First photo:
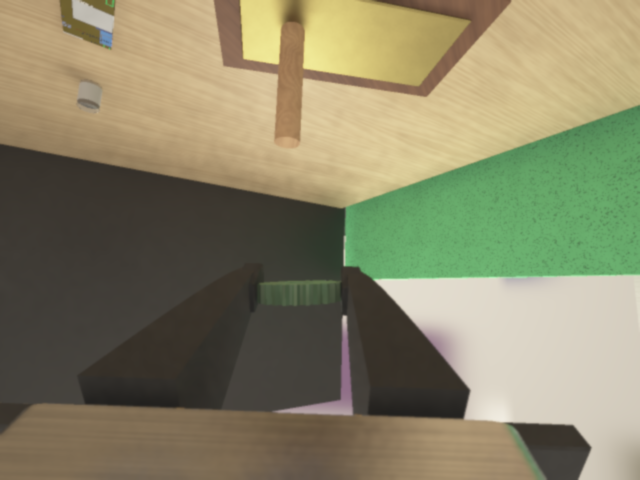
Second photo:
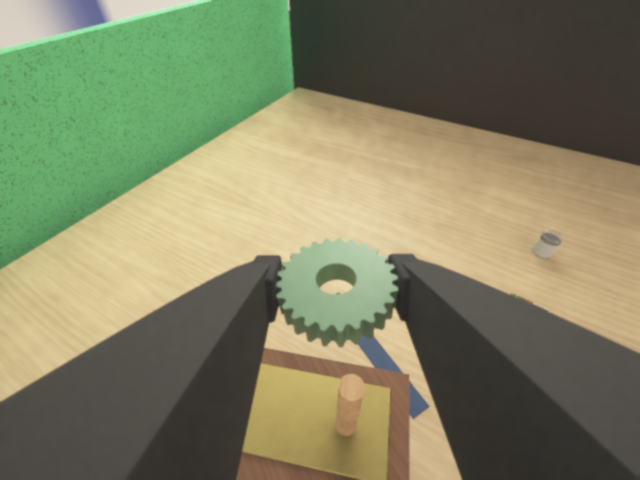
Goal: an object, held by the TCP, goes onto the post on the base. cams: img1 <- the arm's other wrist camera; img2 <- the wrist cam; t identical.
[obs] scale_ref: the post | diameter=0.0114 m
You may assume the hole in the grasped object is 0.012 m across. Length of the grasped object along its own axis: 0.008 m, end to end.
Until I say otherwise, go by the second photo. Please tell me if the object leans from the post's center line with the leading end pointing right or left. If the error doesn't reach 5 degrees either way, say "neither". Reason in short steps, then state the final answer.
Leading end at (336, 294)
10 mm back along its center line: (335, 272)
If it were straight, that would be at (337, 274)
The difference has a component of 2.2 px left
At about 3.48 px/mm, that's 2.2 / 3.48 = 0.6 mm
Its back end leans asin(0.6 / 10) = 3° that way, so its leading end points right
Answer: neither
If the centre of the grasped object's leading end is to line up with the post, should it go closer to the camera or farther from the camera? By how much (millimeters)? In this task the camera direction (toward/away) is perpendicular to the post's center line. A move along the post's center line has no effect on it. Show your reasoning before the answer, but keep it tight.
The second photo: leading end at (336, 294), post at (351, 387)
The first photo: leading end at (299, 282), post at (287, 142)
Let g be the gap along the axis, d the offset away from the second photo's camera, and s the offset to the right in the second photo
s ≈ -8.5 mm
In the second photo it looks 24.7 mm out along the axis: 0.35 g + 0.93 d + 0.07 s = 24.7
In the first photo it looks 56.6 mm out along the axis: 0.91 g + 0.42 d - 0.01 s = 56.6
Solving: g = 60.0 mm, d = 4.6 mm
Answer: closer, 4.6 mm
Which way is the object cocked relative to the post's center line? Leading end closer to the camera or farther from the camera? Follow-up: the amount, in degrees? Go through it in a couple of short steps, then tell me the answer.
Leading end at (336, 294)
10 mm back along its center line: (335, 272)
If it were straight, that would be at (337, 274)
The difference has a component of 1.7 px farther from the camera
At about 2.74 px/mm, that's 1.7 / 2.74 = 0.6 mm
Its back end leans asin(0.6 / 10) = 3° that way, so its leading end points closer to the camera
Answer: closer, 3 degrees
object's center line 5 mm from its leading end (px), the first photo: (299, 294)
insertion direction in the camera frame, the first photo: [0.03, -0.99, 0.15]
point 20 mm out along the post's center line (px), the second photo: (354, 367)
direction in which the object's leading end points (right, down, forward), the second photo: [0.06, 0.74, 0.66]
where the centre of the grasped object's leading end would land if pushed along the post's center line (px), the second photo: (333, 373)
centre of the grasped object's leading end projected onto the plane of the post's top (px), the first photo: (305, 149)
